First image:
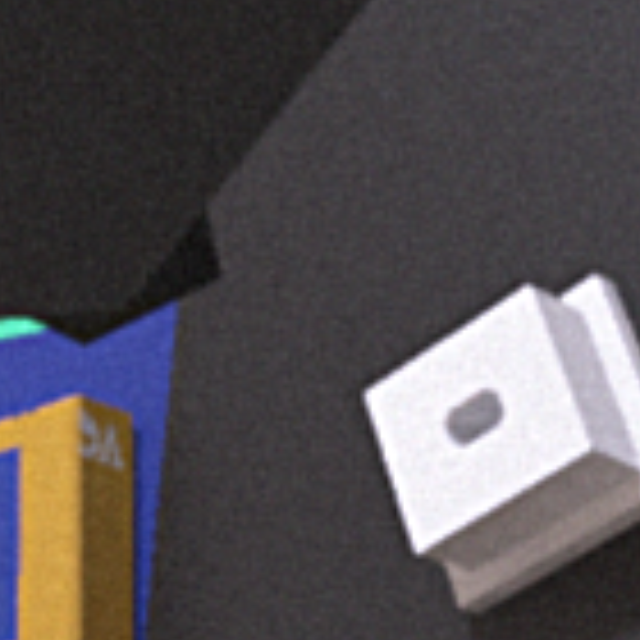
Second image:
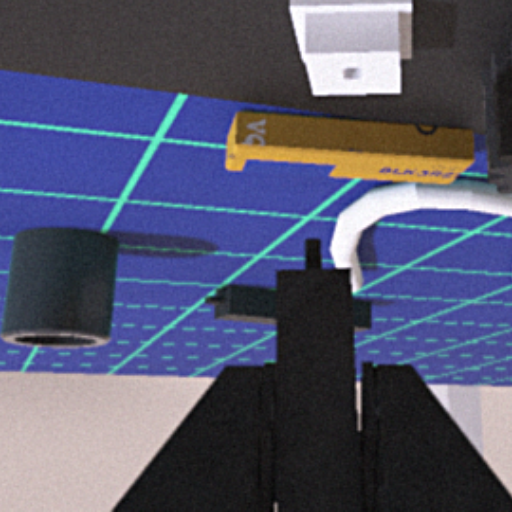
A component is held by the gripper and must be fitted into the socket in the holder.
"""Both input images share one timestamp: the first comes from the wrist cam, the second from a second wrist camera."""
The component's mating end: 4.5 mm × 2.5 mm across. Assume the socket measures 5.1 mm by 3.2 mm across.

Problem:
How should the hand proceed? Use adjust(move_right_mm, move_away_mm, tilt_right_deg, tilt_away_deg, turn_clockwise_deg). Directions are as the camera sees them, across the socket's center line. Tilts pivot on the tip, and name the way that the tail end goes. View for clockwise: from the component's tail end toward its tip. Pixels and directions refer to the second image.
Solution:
adjust(6.1, -3.5, -2, 7, -5)

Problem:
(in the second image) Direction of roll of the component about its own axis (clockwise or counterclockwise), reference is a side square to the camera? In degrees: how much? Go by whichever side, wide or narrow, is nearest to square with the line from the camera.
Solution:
Hard to tell from this view: somewhere between 21° clockwise and 8° counterclockwise. I'd look again from closer, or from another side.
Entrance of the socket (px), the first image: [473, 419]
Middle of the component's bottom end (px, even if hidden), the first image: [188, 272]
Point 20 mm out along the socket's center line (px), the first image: [294, 346]
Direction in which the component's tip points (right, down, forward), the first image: [0.63, 0.31, 0.71]
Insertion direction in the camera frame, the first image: [0.73, 0.28, 0.62]
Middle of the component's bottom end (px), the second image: [312, 243]
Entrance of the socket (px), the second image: [354, 74]
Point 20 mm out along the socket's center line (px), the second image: [355, 201]
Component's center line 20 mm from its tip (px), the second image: [316, 383]
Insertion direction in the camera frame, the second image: [-0.01, -0.91, 0.41]
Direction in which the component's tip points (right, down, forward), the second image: [-0.05, -0.85, 0.52]
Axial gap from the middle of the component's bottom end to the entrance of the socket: 25.3 mm
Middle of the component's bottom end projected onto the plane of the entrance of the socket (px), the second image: [314, 82]
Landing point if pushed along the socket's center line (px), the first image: [417, 367]

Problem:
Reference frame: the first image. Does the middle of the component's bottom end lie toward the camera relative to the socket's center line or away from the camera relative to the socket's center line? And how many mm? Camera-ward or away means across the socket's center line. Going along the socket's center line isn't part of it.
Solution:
6.8 mm away
